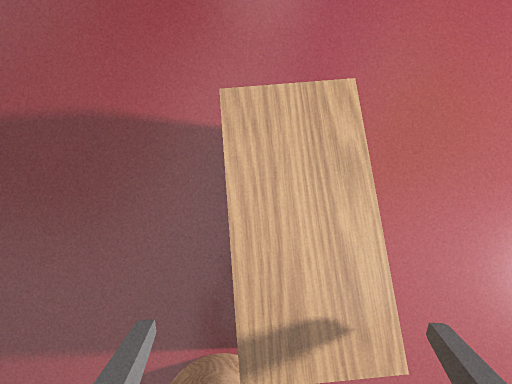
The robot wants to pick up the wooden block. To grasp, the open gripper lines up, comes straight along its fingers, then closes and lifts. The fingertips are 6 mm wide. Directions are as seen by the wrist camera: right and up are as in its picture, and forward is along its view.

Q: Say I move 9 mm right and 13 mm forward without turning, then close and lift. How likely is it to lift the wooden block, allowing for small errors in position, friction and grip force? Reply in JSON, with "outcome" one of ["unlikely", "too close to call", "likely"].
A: {"outcome": "too close to call"}

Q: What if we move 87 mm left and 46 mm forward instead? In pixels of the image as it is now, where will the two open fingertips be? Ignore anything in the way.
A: (0, 286) and (192, 288)
